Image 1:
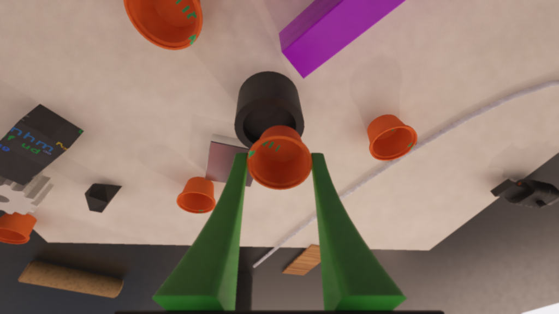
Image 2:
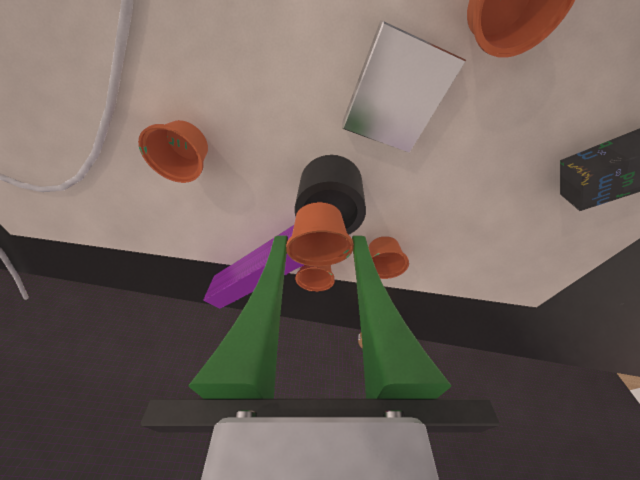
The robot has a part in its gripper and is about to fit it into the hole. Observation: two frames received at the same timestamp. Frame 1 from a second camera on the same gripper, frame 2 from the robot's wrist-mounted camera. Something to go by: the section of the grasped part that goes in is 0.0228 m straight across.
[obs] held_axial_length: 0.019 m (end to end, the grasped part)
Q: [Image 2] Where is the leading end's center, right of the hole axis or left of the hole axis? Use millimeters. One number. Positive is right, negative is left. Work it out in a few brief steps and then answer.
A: Leading end at (318, 218), hole at (330, 213)
Gap along the axis ≈ 9.6 mm
Pushed straight in, it lands at (319, 206)
Its miss has a component of 10.6 px left
Scale that way ≈ 1.88 px/mm
Offset = 10.6 / 1.88 = 5.6 mm
Answer: -5.6
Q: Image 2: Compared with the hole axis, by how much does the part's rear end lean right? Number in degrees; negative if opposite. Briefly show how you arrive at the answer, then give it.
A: Leading end at (318, 218)
10 mm back along its center line: (319, 234)
If it were straight, that would be at (317, 231)
The difference has a component of 2.0 px right
At about 2.11 px/mm, that's 2.0 / 2.11 = 0.9 mm
Its rear end leans asin(0.9 / 10) = 5° that way, so its leading end points left
Answer: +5
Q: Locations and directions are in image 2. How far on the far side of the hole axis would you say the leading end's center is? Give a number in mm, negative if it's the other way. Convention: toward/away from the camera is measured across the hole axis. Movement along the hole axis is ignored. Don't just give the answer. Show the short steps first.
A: Image 2: leading end at (318, 218), hole at (330, 213)
Image 1: leading end at (280, 144), hole at (269, 128)
Let g be the gap along the axis, d the offset away from image 2's camera, and s the offset to the right in image 2
s ≈ -5.6 mm
In image 2 it looks 2.8 mm out along the axis: 0.61 g + 0.79 d + 0.03 s = 2.8
In image 1 it looks 9.0 mm out along the axis: 0.61 g - 0.79 d - 0.03 s = 9.0
Solving: g = 9.7 mm, d = -3.7 mm
Answer: -3.7
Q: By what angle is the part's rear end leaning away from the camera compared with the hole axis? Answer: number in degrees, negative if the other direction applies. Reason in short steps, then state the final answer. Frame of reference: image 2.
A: If it were straight, the part would be seen about 39° from end-on
It's seen about 51° from end-on
Its rear end leans 51 - 39 = 12° away from the camera, so its leading end points towards the camera
Answer: +12
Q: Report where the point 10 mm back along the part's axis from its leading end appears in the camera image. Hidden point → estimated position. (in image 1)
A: (280, 154)
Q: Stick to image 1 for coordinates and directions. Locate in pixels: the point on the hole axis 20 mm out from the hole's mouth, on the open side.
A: (270, 153)
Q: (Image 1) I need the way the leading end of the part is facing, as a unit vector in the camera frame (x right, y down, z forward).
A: [0.04, -0.54, 0.84]
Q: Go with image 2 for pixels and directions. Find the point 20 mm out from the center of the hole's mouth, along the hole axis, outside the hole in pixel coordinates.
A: (329, 238)
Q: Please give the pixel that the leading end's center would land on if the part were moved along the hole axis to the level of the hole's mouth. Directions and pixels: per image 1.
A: (279, 133)
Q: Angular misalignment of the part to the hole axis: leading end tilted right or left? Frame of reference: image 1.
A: right
